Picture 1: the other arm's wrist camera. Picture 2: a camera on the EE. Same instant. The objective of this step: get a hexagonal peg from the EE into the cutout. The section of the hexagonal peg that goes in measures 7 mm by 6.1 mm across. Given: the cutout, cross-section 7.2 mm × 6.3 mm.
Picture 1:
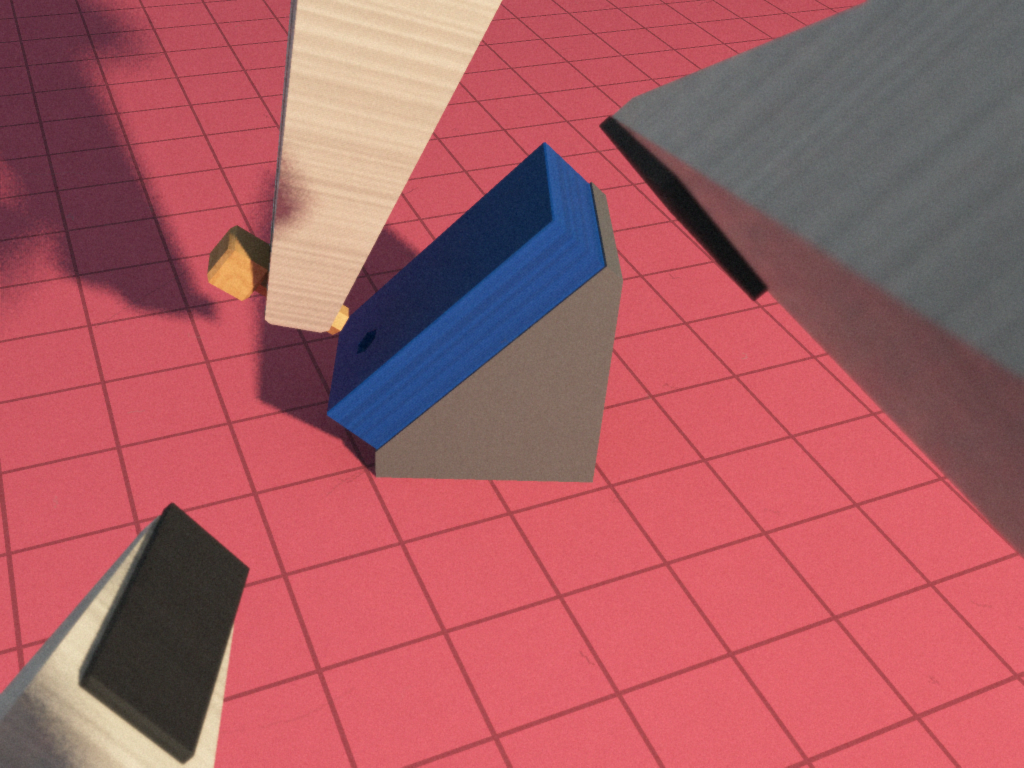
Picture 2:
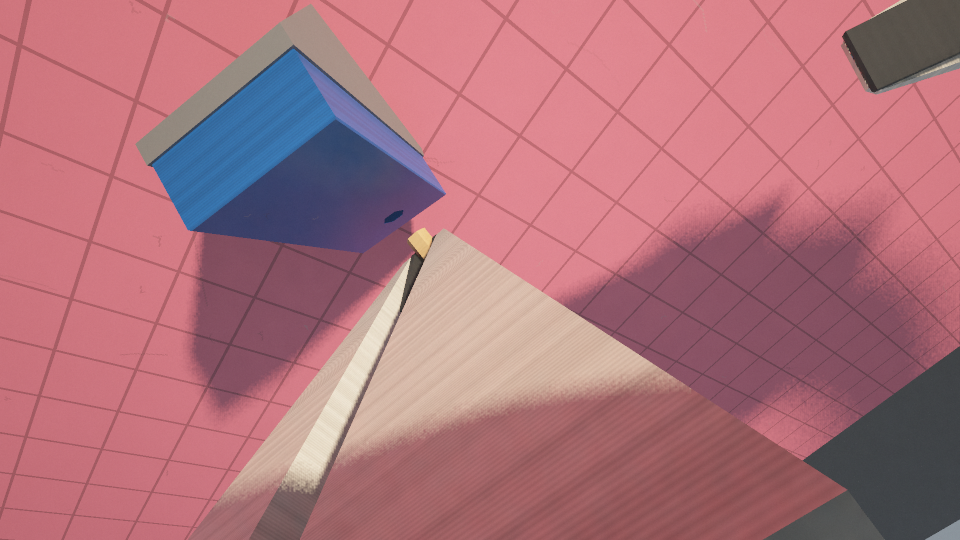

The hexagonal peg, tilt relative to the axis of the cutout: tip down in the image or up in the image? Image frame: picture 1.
Up
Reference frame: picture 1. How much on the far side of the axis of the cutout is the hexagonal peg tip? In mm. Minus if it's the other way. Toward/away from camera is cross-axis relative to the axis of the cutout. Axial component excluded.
-3.8
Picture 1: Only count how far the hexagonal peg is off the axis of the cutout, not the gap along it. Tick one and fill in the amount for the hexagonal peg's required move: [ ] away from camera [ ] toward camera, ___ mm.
Away from camera, 3.8 mm
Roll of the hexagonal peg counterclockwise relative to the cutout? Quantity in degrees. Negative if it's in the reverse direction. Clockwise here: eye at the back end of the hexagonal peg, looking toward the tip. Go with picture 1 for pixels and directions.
3
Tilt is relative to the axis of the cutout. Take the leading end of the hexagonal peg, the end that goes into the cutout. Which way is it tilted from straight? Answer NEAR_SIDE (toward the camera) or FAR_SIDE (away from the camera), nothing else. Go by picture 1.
FAR_SIDE
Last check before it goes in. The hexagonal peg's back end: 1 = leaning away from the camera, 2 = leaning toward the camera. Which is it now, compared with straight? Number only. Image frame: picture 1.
2
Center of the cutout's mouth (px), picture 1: (366, 341)
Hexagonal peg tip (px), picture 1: (340, 321)
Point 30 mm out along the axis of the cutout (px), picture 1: (262, 264)
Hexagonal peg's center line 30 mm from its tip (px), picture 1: (224, 254)
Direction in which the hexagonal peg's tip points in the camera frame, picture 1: [0.73, 0.44, 0.52]
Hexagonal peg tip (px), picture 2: (415, 235)
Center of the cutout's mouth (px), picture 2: (393, 216)
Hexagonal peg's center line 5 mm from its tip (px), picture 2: (426, 248)
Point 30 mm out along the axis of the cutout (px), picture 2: (445, 300)
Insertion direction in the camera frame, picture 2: [-0.53, -0.84, 0.13]
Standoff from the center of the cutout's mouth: 9.2 mm
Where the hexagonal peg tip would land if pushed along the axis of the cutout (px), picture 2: (399, 209)
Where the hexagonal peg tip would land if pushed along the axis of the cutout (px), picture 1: (371, 344)
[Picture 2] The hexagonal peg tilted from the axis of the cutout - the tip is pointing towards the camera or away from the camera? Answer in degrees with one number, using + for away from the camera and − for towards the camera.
-2
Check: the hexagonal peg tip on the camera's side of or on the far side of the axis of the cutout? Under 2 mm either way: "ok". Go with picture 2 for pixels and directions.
Camera's side
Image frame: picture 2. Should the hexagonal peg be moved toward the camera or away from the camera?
away from the camera
